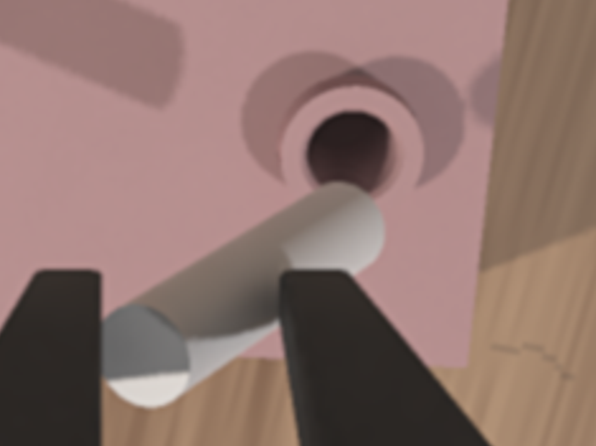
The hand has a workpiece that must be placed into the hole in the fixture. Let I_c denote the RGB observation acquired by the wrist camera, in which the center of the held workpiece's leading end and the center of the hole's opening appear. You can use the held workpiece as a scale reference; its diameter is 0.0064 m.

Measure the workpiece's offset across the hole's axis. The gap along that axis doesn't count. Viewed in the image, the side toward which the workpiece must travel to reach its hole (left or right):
Right
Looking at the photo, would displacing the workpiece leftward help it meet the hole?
No
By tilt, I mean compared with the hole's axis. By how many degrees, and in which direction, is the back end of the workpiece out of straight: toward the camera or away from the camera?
11°, toward the camera
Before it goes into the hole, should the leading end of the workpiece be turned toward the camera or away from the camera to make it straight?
toward
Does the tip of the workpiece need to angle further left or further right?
Further left
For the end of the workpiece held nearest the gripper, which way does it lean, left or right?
left
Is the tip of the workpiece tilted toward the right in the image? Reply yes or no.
yes
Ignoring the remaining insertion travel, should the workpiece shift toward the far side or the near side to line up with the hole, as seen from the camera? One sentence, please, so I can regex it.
It should shift toward the near side.
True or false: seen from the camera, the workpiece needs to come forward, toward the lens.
True
